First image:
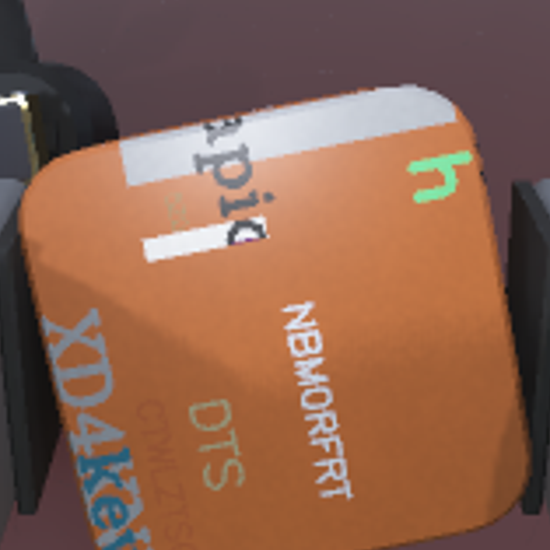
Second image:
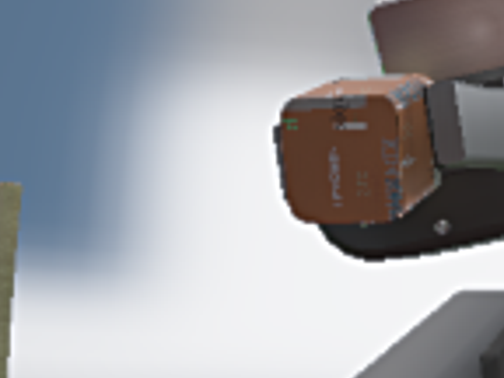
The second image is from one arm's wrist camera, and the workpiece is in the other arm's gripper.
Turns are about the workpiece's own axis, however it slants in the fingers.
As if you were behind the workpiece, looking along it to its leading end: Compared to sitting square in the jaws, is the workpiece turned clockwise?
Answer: No
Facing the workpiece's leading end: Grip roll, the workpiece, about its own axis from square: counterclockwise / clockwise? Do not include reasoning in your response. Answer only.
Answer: Clockwise
